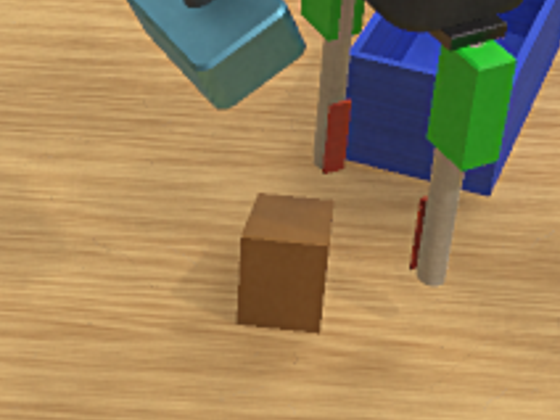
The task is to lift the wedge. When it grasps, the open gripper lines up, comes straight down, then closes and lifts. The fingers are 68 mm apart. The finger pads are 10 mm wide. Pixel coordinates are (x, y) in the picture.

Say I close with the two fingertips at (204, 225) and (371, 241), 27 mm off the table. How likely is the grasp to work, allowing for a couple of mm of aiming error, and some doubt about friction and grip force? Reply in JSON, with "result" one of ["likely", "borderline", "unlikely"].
{"result": "likely"}
